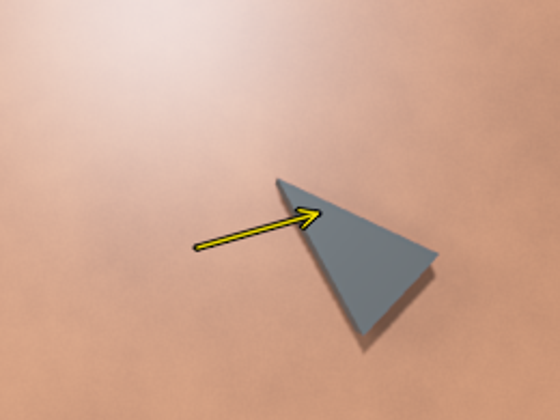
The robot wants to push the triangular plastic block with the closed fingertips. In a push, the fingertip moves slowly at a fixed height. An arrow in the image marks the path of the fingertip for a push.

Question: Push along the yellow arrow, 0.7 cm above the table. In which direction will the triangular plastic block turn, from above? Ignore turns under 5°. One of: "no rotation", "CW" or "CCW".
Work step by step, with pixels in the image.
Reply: The push goes from [196, 247] to [317, 213].
In the image, it goes mostly right.
The center of mass is at [356, 256].
The push's line passes above the center of mass.
Pushing right, above the center of mass, turns it clockwise.
Answer: CW
